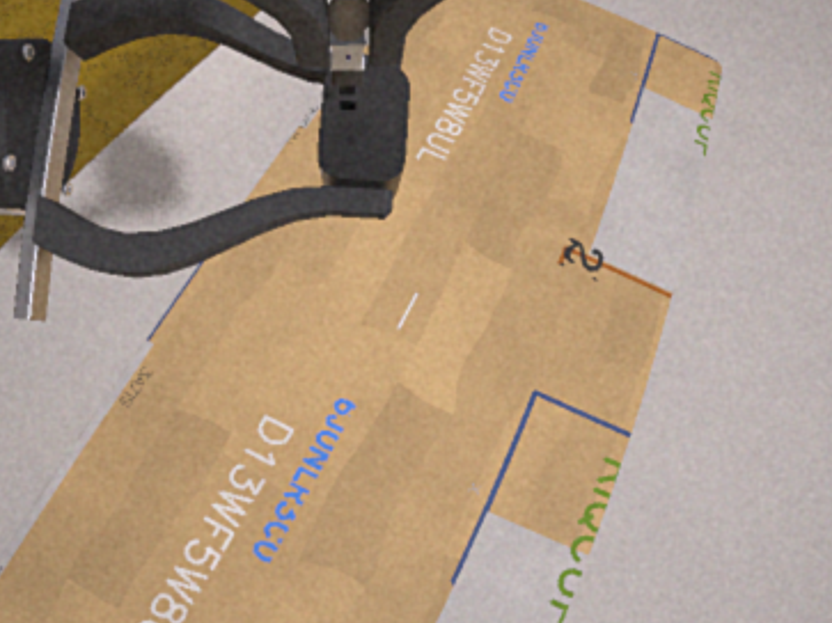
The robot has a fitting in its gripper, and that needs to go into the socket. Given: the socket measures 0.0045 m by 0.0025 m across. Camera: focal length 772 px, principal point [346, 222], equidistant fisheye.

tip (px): [347, 91]
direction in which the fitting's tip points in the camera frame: [0.00, 0.14, 0.99]
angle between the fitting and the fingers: 1°
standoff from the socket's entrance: 8.4 mm
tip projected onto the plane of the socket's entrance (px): [347, 101]
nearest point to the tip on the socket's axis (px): [347, 95]
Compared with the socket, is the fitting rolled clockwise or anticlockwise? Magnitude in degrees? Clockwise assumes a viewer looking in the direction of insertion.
Can't tell exactly from this view: somewhere between 13° clockwise and 25° anticlockwise. I'd look again from closer, or from another side.
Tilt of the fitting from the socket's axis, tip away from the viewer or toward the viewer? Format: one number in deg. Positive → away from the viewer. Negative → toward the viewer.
1
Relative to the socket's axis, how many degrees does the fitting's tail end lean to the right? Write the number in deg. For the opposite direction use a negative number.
1
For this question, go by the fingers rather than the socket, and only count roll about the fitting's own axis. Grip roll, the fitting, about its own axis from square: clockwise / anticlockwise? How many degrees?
Can't tell exactly from this view: somewhere between 21° clockwise and 17° anticlockwise. I'd look again from closer, or from another side.
